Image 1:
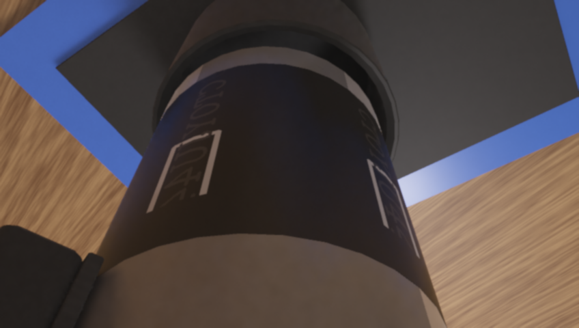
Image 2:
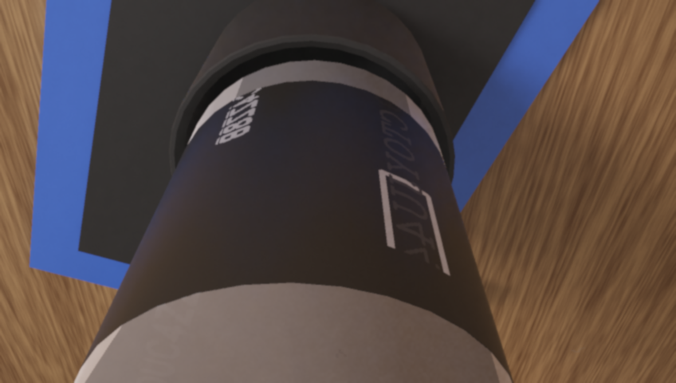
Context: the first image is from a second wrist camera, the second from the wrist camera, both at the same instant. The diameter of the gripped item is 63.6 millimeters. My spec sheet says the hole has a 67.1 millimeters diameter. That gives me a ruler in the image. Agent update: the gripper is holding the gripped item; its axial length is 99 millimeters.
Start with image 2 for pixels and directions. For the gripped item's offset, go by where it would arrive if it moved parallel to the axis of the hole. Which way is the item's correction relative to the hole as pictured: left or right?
Left

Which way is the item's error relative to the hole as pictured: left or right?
Right

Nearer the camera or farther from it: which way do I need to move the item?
Farther from it.
